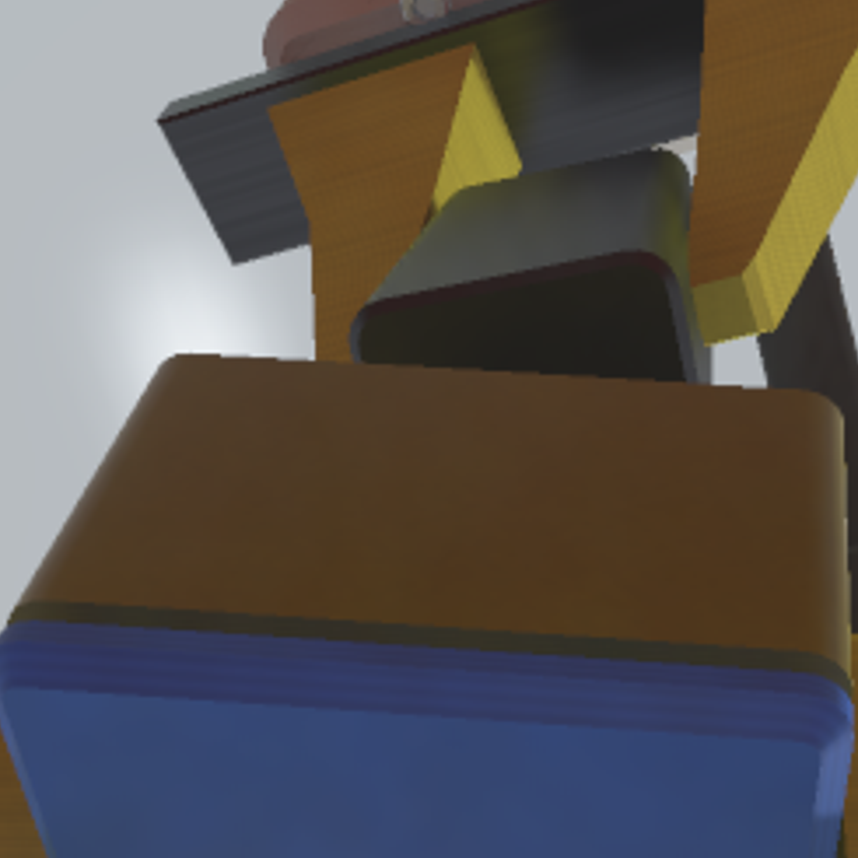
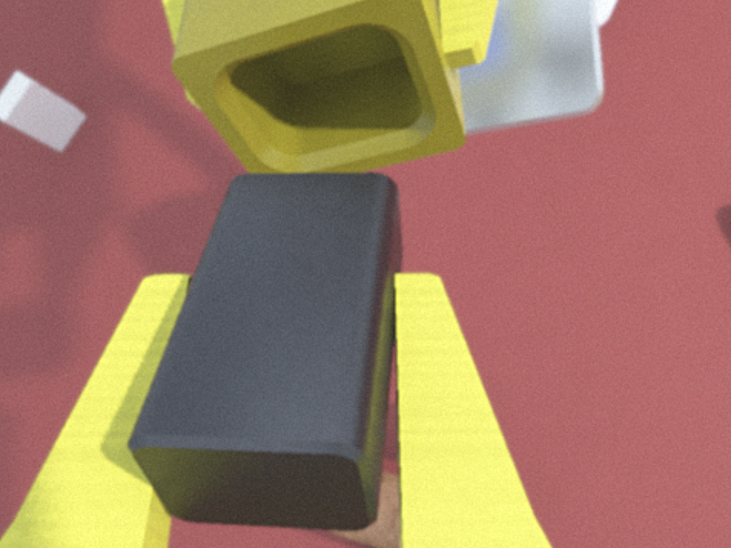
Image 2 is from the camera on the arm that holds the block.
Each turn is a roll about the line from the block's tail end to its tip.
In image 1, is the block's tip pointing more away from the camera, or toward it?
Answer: toward

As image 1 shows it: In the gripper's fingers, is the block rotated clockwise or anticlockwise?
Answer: clockwise
